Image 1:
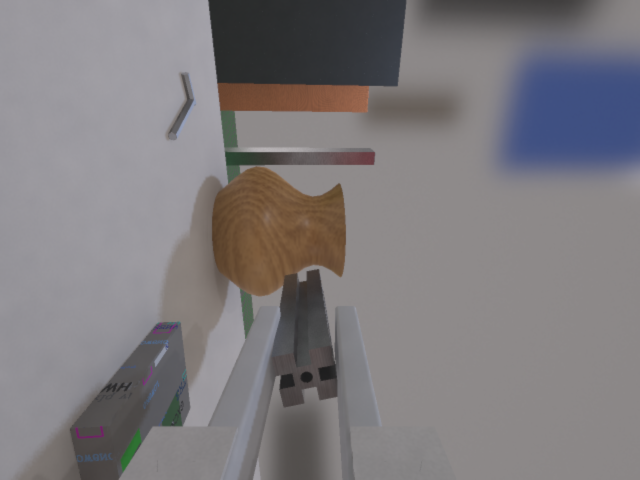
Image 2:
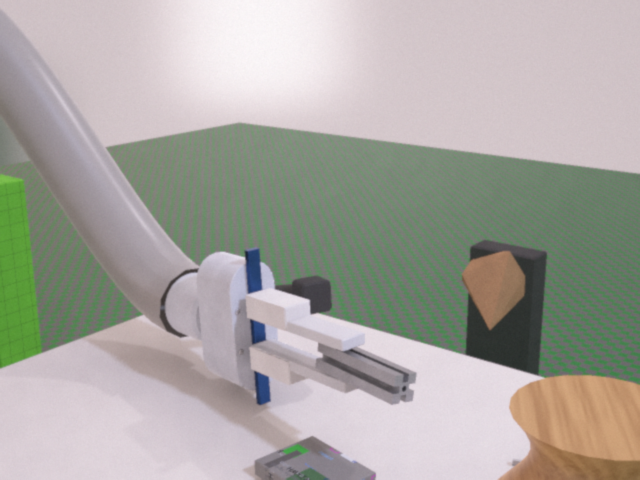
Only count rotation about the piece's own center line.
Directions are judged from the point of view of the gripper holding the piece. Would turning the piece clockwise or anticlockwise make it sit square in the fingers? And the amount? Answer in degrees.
10° clockwise
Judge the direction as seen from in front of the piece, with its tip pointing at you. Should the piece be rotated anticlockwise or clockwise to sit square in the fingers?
anticlockwise
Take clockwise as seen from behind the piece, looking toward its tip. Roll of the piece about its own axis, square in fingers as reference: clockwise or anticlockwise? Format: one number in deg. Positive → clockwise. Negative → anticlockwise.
-10
